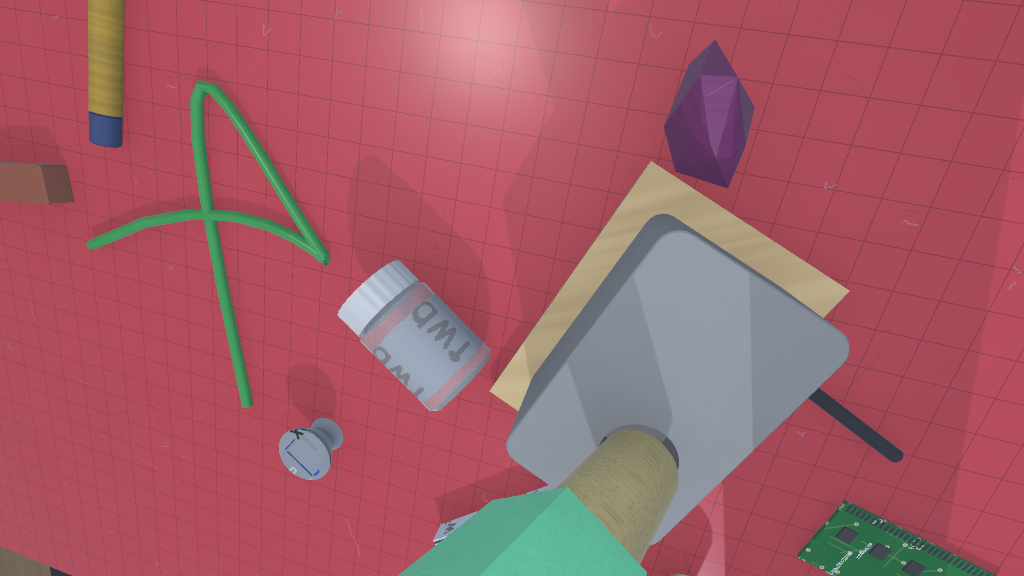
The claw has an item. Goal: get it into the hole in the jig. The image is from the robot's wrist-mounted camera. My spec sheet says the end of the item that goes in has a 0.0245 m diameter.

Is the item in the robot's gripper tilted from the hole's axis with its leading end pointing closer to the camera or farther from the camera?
Farther
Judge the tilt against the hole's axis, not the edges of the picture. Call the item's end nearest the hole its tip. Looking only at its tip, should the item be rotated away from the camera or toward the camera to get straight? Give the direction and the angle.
Toward the camera, 13°
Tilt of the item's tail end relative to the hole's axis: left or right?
Left
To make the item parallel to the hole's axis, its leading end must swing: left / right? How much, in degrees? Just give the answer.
Left, 18°
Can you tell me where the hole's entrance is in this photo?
(637, 459)
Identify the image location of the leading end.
(638, 467)
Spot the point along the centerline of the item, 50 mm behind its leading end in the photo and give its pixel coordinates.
(571, 558)
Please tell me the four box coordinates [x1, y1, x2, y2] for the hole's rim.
[597, 424, 679, 493]
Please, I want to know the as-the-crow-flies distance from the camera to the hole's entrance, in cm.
15.8 cm
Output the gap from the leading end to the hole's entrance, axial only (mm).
4.0 mm
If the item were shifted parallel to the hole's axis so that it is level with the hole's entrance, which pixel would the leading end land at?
(637, 459)
